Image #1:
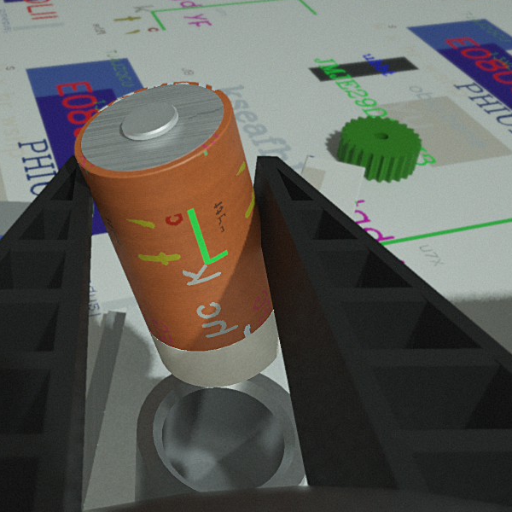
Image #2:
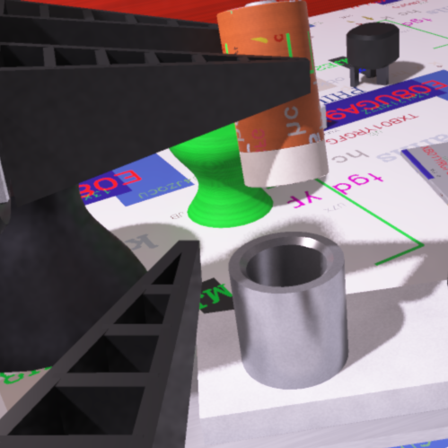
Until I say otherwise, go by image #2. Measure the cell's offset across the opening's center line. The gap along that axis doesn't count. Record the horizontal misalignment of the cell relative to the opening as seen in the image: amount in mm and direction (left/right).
2.6 mm right

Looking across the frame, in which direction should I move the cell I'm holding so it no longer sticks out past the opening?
To the left.

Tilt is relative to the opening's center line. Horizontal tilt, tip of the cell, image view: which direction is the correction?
Left

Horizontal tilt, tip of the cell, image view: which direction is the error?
Right

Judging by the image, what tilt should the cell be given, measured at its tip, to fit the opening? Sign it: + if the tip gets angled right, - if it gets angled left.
-3°

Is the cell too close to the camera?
No.

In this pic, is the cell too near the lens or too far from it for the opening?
Too far

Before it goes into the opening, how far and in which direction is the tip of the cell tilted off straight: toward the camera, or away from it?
17° toward the camera

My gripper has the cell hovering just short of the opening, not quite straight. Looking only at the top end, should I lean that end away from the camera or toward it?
Toward the camera.

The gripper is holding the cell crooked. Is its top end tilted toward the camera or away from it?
away
